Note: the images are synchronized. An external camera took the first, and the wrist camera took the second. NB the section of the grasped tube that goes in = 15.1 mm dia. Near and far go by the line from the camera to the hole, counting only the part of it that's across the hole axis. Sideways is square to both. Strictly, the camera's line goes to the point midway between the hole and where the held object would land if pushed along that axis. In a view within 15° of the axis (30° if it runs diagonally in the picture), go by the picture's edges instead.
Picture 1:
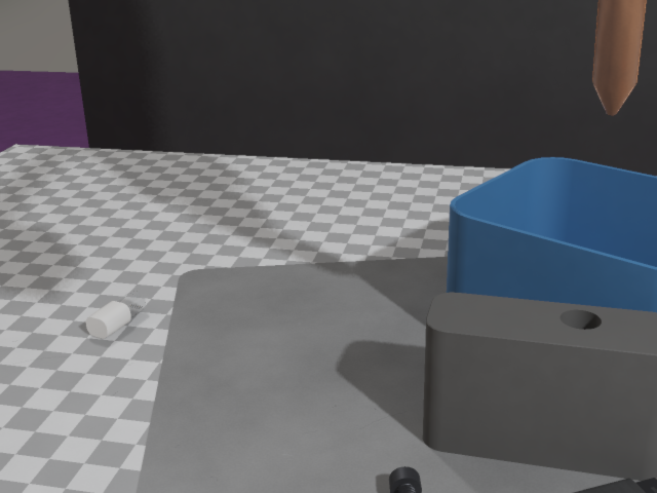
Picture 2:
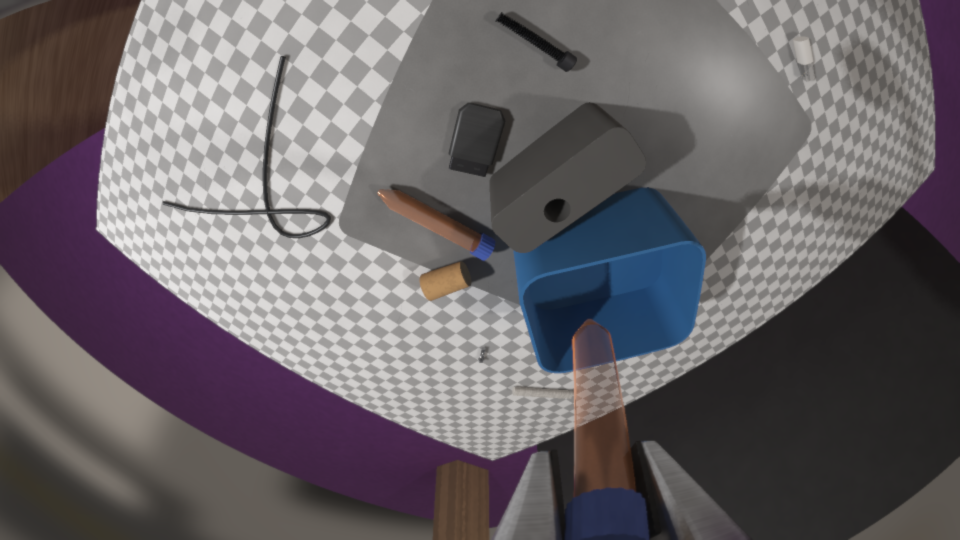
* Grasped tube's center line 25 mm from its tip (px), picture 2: (594, 359)
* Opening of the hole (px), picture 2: (557, 210)

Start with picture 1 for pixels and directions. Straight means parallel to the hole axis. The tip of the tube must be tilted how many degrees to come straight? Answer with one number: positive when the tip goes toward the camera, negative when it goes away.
+19°

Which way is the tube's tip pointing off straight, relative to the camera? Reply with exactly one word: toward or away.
away
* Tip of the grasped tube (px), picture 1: (611, 112)
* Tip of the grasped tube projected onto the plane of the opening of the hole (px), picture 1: (587, 316)
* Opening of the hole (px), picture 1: (580, 319)
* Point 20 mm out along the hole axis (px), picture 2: (563, 229)
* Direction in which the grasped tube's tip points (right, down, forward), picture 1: [0.14, 0.73, 0.66]
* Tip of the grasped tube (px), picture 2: (589, 322)

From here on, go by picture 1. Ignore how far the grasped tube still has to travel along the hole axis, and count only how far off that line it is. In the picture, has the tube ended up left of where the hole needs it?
No
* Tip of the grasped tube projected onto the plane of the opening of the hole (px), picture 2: (556, 216)
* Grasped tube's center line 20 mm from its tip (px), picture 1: (616, 64)
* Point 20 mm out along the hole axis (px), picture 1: (585, 274)

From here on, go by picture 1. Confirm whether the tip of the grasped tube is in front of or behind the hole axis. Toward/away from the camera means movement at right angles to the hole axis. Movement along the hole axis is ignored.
Behind

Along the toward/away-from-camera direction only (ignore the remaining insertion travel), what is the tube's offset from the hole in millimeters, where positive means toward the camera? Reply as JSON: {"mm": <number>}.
{"mm": -2.9}
